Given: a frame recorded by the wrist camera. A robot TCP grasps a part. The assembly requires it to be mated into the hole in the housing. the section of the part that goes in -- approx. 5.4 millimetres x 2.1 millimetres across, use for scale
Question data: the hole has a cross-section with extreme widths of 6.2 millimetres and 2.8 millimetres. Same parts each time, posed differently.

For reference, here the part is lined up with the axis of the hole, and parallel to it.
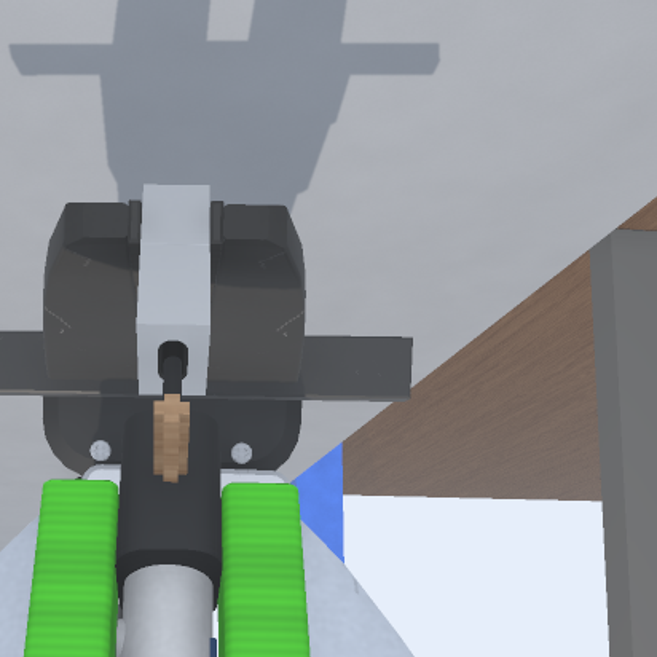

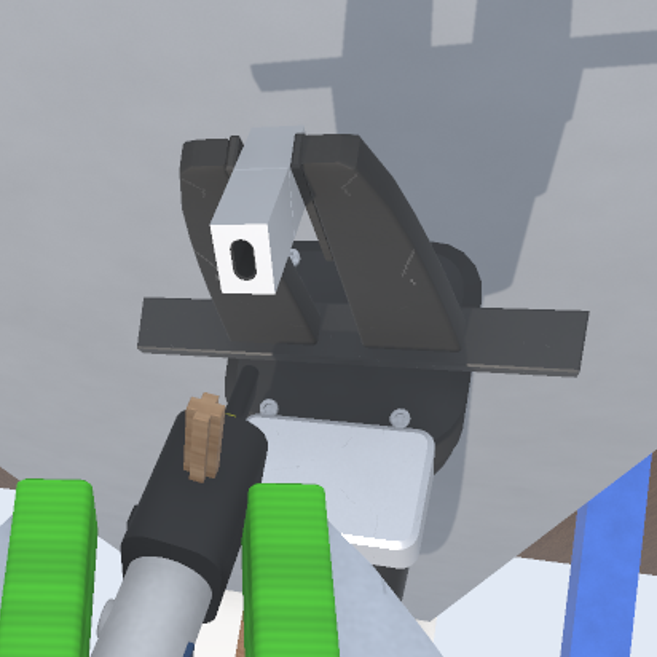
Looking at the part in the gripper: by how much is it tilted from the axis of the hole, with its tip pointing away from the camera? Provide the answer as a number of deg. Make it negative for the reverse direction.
-1

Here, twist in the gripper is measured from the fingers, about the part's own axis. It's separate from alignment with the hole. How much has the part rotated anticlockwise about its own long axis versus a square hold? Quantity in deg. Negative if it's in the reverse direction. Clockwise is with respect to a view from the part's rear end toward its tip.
0

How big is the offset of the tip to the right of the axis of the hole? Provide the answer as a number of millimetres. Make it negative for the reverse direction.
5.9

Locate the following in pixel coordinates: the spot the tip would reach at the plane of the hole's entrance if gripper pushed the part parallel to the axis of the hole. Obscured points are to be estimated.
x=304, y=219

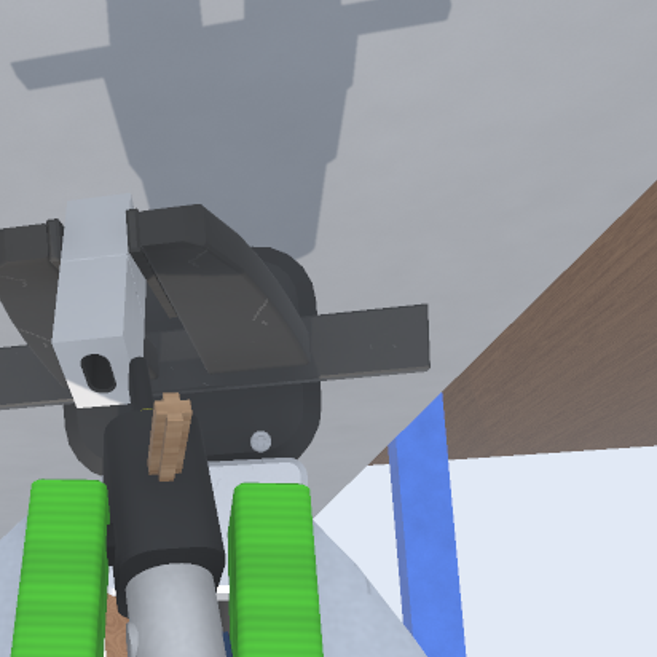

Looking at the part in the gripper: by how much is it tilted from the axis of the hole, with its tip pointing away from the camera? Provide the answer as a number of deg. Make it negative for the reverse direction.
2

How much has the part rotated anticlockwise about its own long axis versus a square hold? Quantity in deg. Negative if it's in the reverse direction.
-5

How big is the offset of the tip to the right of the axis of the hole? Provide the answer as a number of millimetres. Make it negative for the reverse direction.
4.5

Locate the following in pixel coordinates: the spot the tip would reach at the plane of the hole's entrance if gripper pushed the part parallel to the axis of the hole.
x=137, y=363

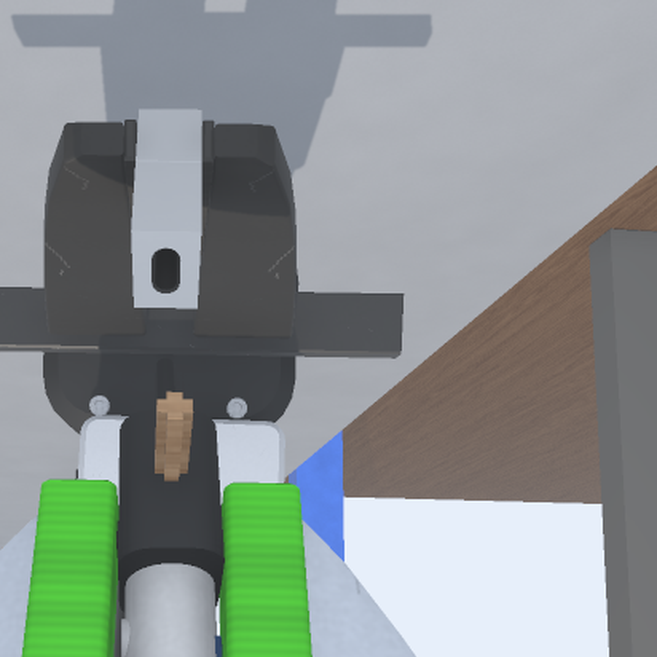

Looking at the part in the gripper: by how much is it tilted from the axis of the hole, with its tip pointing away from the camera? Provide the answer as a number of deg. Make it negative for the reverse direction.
1

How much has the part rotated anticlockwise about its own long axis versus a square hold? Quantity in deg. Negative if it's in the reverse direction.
-2

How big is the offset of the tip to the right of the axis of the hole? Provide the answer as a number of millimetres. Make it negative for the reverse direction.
0.2

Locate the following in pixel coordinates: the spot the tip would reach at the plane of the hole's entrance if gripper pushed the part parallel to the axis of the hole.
x=167, y=284

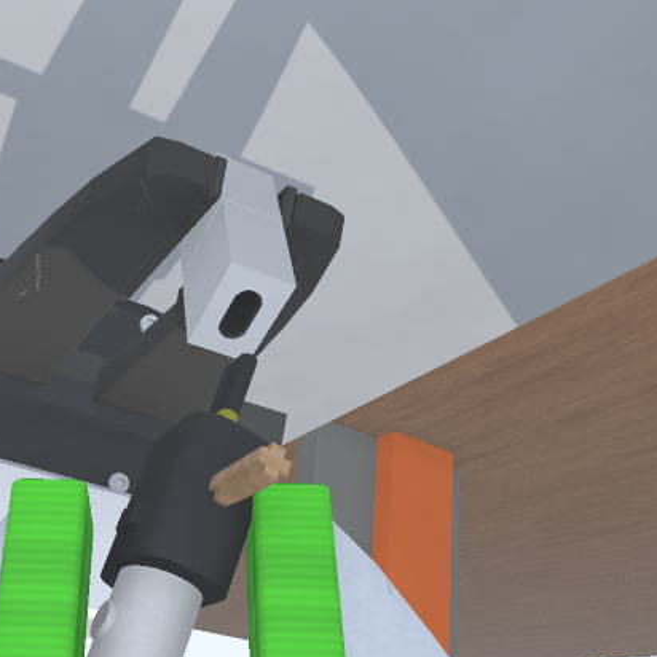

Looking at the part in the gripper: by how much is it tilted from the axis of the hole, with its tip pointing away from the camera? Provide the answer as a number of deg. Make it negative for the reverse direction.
-10

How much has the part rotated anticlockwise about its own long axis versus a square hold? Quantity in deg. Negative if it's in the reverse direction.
-27

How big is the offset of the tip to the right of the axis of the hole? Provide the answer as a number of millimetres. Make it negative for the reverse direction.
-0.7

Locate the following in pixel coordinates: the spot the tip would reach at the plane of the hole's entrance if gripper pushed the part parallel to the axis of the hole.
x=235, y=325

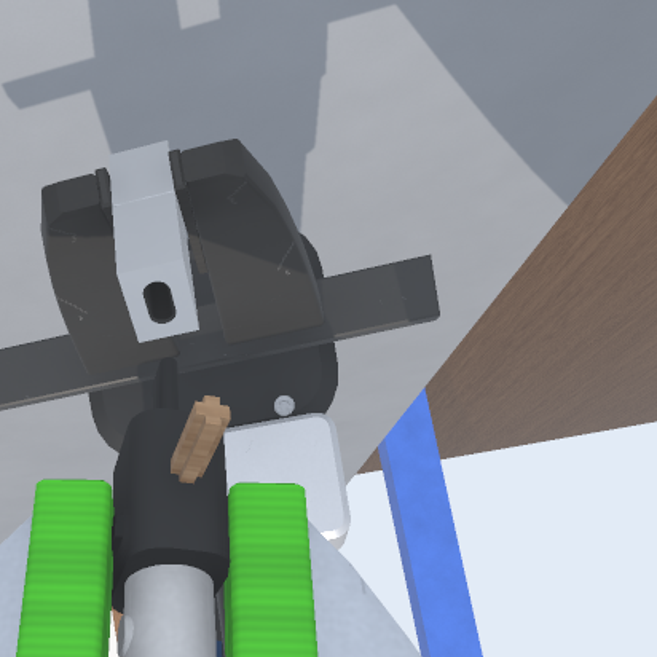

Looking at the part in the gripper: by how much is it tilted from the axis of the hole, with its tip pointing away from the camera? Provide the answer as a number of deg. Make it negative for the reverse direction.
-1

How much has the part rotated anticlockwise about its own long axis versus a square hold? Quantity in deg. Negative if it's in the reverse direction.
-14

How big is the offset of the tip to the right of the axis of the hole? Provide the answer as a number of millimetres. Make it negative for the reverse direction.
-0.2

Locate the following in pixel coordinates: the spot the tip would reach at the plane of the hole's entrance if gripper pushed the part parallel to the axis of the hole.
x=156, y=290

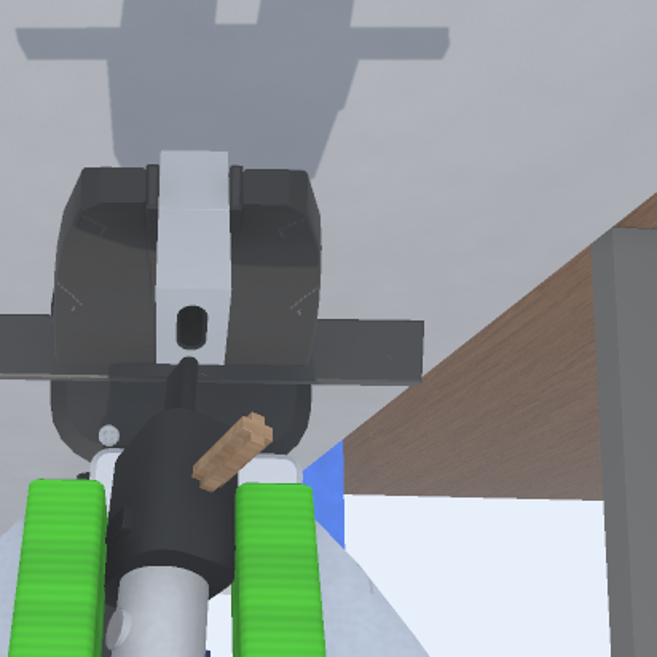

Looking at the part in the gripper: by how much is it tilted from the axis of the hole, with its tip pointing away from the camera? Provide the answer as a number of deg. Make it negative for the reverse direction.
-1

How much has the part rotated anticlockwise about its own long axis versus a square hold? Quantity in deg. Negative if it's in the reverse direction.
-27

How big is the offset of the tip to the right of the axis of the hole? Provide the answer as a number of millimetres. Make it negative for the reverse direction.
-1.0

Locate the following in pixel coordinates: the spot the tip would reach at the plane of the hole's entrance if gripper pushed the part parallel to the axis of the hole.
x=182, y=345

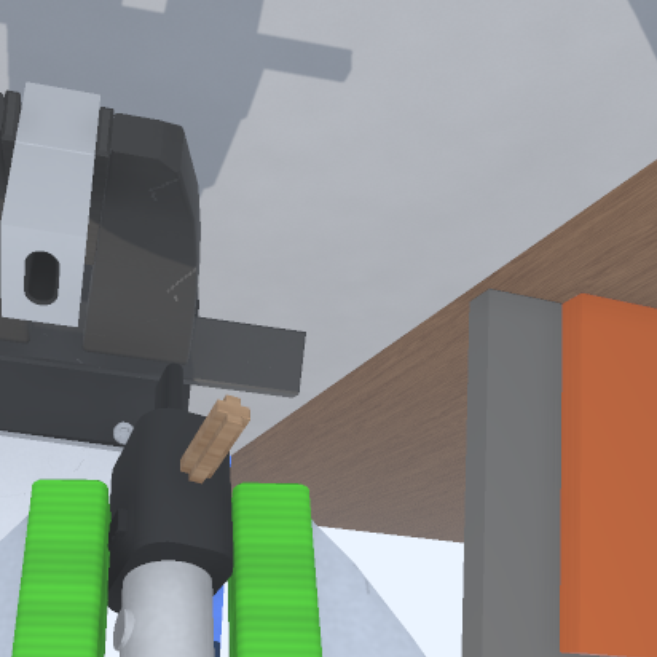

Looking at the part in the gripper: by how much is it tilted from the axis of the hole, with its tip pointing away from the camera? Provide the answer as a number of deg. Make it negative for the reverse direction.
2

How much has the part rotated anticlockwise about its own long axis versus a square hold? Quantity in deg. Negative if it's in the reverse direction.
-20

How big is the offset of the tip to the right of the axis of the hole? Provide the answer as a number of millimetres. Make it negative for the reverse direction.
14.4

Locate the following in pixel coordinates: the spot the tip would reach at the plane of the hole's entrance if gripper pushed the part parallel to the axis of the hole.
x=169, y=377
